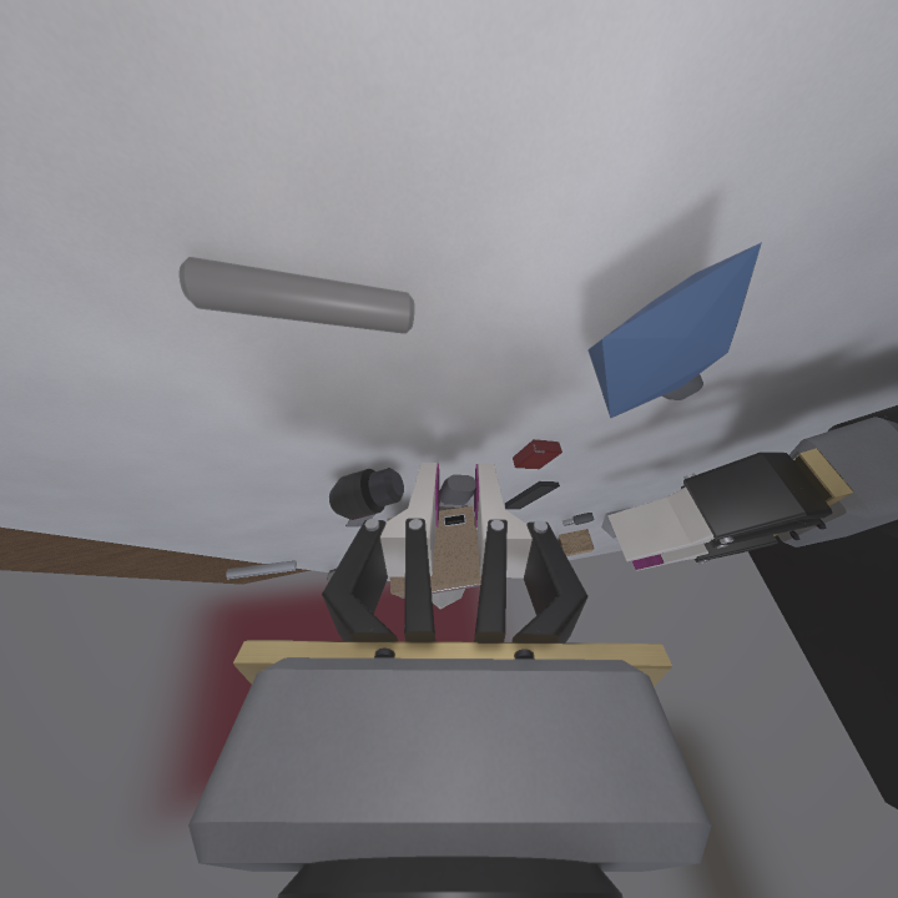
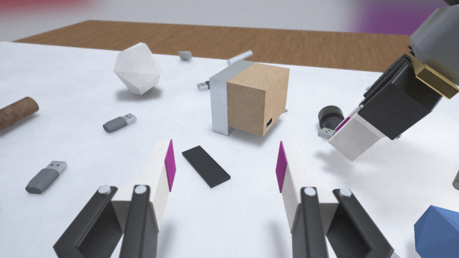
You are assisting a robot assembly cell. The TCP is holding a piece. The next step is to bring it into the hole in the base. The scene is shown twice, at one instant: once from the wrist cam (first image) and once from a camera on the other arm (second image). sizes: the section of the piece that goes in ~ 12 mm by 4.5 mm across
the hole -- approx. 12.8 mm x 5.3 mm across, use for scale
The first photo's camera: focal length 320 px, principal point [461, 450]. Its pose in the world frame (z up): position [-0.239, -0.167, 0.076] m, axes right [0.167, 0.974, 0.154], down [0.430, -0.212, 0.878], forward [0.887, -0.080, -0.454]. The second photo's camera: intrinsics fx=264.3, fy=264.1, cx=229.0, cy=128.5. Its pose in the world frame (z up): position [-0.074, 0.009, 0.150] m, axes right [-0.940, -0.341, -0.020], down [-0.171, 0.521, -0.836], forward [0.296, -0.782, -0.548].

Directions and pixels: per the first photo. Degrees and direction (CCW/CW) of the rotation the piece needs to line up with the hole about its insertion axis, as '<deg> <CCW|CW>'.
9 CCW
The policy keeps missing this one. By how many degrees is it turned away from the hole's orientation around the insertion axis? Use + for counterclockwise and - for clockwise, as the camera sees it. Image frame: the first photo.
-9°
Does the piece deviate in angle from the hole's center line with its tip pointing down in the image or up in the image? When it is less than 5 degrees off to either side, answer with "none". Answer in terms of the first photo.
none
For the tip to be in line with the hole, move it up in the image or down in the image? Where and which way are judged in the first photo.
Up
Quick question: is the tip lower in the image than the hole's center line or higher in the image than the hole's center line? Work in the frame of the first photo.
Lower
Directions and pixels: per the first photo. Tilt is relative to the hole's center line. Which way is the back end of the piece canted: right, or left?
It's canted right.
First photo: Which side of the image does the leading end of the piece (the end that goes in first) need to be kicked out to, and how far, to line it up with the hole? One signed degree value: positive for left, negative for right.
-11°
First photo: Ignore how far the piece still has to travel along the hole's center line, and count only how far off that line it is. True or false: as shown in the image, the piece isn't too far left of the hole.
False
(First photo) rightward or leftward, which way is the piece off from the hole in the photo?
leftward
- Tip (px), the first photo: [449, 502]
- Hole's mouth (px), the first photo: [454, 520]
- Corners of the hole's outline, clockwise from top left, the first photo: [444, 517], [463, 514], [465, 522], [445, 525]
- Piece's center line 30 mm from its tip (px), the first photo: [461, 484]
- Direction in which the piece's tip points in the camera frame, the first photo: [-0.20, 0.42, 0.89]
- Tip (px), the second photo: [320, 131]
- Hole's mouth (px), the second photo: [269, 122]
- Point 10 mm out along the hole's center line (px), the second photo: [279, 125]
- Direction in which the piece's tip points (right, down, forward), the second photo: [-0.75, -0.29, 0.59]
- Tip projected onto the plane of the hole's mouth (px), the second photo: [270, 118]
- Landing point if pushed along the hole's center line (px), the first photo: [450, 525]
